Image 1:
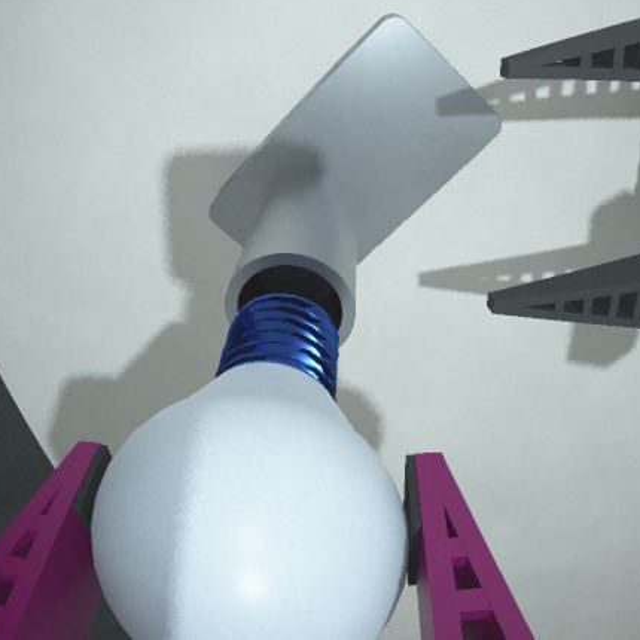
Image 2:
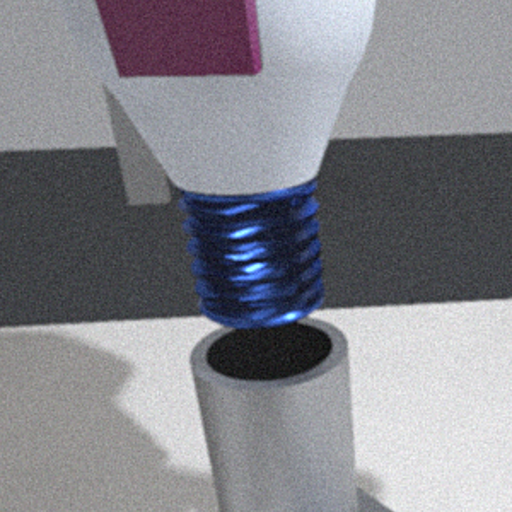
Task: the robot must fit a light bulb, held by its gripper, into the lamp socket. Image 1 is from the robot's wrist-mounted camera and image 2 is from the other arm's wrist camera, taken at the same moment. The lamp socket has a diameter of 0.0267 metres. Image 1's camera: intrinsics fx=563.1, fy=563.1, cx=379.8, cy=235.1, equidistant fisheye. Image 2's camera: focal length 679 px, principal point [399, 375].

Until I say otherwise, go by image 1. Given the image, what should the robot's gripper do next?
It's lined up and straight, so slide it straight in.
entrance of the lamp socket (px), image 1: [289, 311]
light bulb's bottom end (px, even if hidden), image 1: [284, 337]
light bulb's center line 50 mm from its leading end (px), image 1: [254, 510]
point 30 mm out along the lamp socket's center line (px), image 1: [274, 390]
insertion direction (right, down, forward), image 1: [-0.03, -0.43, 0.90]
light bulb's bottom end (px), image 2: [262, 303]
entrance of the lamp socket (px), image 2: [270, 348]
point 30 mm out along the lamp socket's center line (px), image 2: [252, 209]
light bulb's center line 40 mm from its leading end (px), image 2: [235, 92]
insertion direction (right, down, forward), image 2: [0.01, 0.86, 0.51]
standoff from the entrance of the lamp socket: 1.06 cm
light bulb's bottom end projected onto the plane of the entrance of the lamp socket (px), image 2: [268, 348]
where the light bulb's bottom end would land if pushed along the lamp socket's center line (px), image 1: [289, 312]
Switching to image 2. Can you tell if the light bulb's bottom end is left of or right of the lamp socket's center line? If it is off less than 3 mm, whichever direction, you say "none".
none
